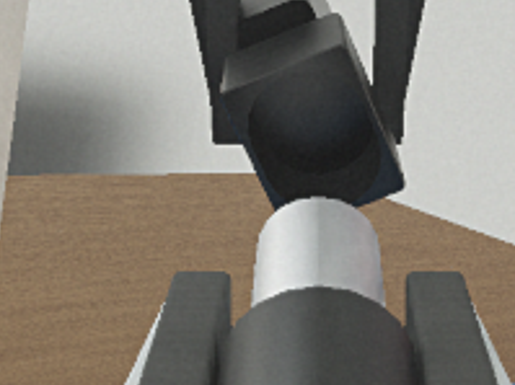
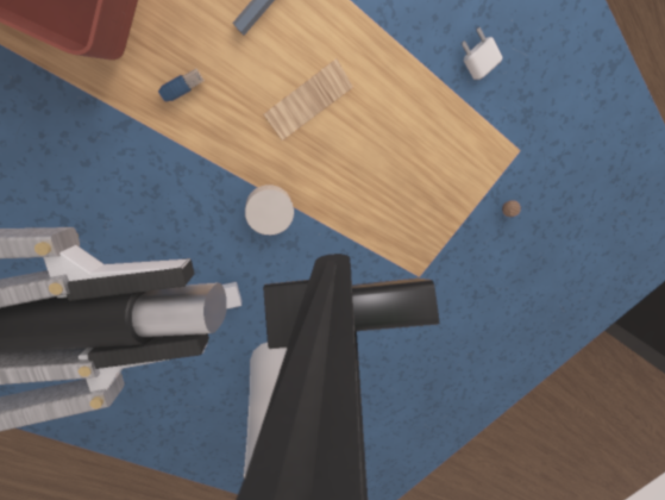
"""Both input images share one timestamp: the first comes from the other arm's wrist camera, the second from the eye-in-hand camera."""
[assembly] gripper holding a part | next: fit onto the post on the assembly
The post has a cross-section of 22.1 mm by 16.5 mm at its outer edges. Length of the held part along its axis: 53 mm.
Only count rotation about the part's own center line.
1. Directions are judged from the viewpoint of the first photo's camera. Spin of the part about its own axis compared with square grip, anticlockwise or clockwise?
Anticlockwise

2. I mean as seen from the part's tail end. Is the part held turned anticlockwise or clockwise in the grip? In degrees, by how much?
23 deg clockwise
